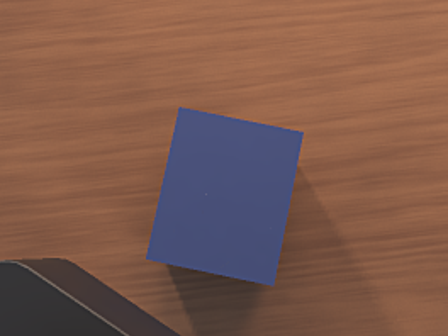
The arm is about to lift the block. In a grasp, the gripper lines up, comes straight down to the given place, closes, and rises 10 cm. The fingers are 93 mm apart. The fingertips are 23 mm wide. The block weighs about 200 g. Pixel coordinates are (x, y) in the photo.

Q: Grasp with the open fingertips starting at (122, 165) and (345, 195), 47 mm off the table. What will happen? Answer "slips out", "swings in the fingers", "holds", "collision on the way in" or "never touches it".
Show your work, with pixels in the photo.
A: Way in: clear.
The fingers overlap it by 28 mm from their tips.
Width at the pads: 50 mm
Once gripped, the pads press on it head-on.
Weight: about 200 g
Center of mass: (226, 200), 8 mm horizontally from the middle of where it's gripped
The pads can hold that.
Answer: holds
